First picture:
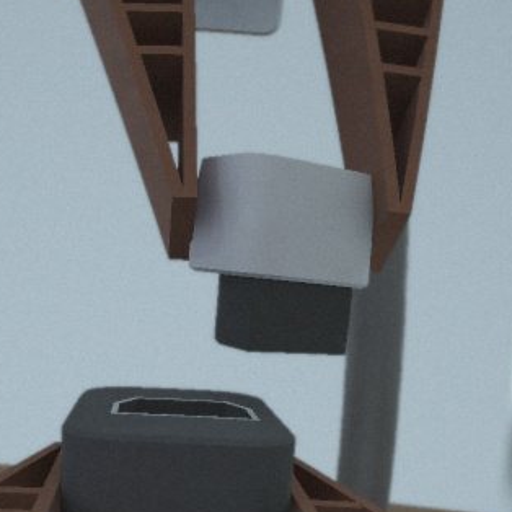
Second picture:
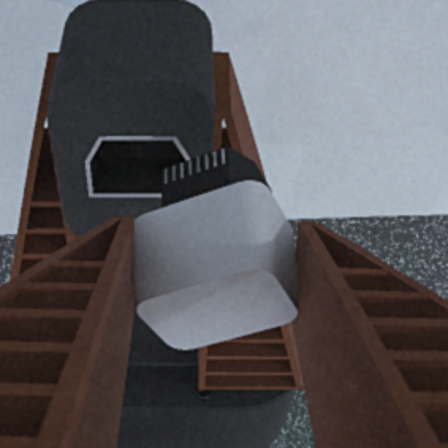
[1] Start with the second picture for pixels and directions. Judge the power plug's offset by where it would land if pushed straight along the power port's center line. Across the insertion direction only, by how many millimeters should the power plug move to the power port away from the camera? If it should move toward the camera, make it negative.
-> +6 mm

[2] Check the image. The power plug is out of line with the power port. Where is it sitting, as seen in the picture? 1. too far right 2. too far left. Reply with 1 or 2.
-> 1

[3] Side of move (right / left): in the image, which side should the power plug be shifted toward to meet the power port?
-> Left

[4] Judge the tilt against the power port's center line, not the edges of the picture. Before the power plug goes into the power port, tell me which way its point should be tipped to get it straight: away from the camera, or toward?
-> Away

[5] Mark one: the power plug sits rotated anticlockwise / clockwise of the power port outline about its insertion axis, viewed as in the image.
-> anticlockwise
